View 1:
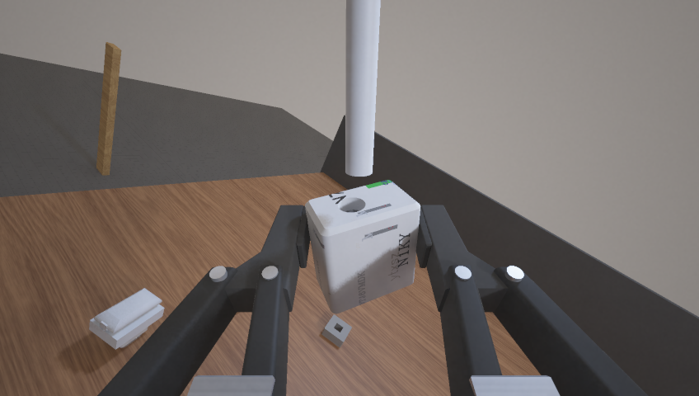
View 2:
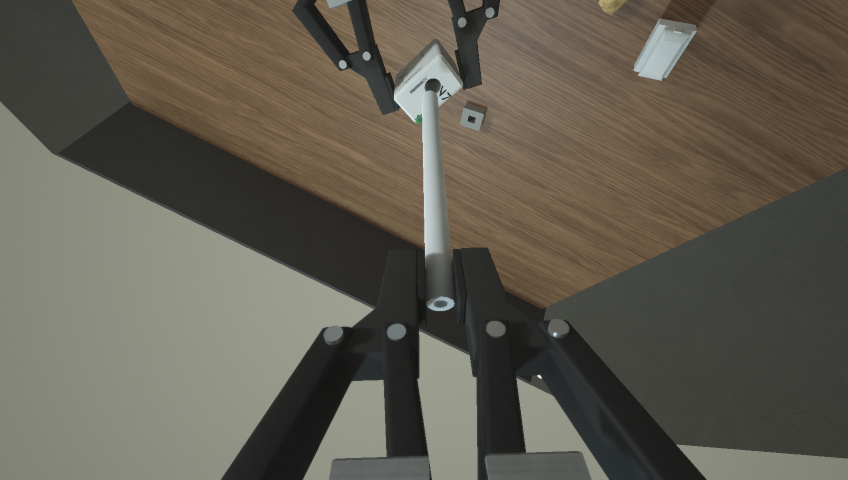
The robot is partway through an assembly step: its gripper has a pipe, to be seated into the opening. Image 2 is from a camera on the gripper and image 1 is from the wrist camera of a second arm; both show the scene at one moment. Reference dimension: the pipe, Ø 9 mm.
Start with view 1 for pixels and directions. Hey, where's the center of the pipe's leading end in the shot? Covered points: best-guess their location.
(358,171)
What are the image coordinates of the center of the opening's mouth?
(351,204)
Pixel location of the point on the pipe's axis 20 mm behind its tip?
(360,109)
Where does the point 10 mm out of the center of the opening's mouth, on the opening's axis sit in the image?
(350,179)
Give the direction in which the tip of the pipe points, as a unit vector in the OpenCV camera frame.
[-0.01, 0.90, 0.43]
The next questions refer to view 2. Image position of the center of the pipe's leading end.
(429,98)
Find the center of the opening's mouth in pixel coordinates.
(432,87)
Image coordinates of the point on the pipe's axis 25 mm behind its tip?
(431,121)
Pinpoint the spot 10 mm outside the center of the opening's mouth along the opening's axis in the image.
(434,93)
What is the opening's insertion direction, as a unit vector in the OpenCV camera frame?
[-0.04, -0.67, 0.74]
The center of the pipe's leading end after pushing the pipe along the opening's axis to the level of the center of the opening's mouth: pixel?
(428,91)
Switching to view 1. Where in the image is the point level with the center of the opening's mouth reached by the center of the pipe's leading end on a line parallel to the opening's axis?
(360,202)
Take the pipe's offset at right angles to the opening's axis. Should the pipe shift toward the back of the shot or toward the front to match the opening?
Toward the front
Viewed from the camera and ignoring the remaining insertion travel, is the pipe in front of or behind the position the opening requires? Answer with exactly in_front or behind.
behind
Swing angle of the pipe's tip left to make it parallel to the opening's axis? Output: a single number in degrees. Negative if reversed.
-4
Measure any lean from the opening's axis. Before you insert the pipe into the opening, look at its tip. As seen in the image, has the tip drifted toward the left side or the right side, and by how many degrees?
The left side, 4 degrees
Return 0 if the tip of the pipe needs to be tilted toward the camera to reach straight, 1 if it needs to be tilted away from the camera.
1
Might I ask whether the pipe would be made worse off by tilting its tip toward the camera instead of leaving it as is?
Yes
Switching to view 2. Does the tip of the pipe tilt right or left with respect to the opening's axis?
Right
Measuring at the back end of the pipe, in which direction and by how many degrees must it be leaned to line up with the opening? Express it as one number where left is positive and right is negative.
-3°
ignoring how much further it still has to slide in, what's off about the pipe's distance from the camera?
it's too far
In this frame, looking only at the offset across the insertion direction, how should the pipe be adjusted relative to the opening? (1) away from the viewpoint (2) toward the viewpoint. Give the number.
2
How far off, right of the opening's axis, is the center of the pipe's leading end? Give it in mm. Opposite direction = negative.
-2.8
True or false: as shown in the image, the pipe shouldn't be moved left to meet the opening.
True
